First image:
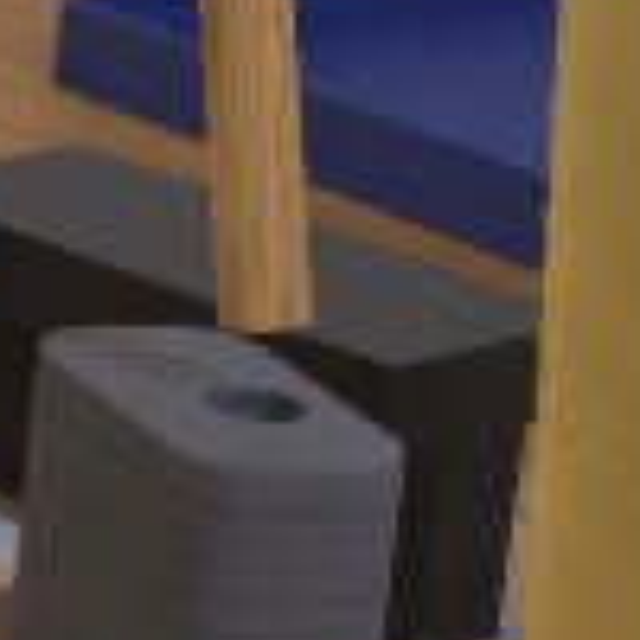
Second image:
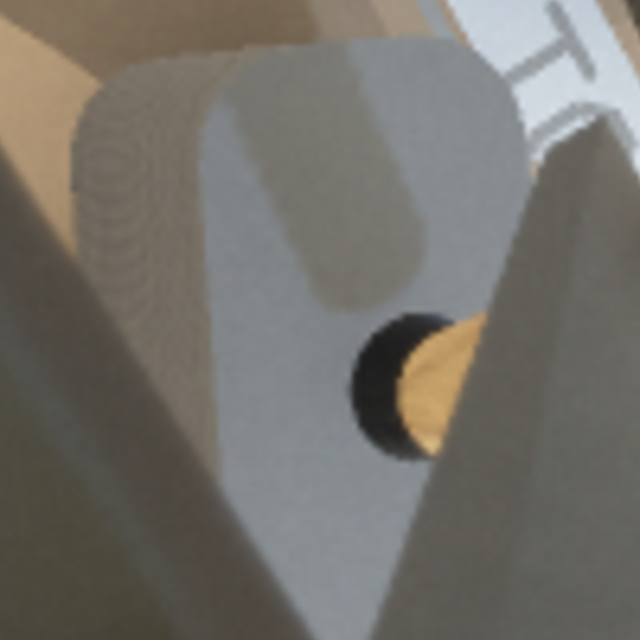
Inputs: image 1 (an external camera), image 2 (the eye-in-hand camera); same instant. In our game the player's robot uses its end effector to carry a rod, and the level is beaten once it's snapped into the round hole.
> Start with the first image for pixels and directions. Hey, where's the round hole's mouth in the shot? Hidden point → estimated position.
(255, 404)
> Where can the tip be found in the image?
(265, 323)
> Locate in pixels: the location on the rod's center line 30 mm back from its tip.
(250, 67)
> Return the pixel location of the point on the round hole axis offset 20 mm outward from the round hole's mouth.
(274, 240)
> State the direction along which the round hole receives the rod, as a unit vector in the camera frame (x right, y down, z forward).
[-0.09, 0.97, 0.22]
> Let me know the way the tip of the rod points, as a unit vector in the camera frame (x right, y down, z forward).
[0.07, 0.99, 0.08]
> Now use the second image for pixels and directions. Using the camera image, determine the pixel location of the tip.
(464, 395)
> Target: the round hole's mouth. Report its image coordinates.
(420, 387)
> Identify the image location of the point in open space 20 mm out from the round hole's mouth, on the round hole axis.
(510, 407)
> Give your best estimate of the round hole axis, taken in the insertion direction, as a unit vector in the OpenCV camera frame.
[-0.41, 0.08, 0.91]
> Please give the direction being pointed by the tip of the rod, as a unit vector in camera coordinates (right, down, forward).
[-0.30, 0.25, 0.92]
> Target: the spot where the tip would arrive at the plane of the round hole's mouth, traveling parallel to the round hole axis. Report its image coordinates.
(422, 385)
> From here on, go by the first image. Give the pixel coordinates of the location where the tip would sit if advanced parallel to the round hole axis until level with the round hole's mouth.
(255, 404)
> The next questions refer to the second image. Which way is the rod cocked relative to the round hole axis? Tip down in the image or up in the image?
Down
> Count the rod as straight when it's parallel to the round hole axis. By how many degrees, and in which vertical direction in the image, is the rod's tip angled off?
8° down
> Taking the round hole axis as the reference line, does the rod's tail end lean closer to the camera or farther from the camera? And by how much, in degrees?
Closer, 9 deg
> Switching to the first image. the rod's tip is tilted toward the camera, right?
yes
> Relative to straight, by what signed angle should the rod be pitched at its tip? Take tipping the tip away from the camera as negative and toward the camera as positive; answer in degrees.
-6°
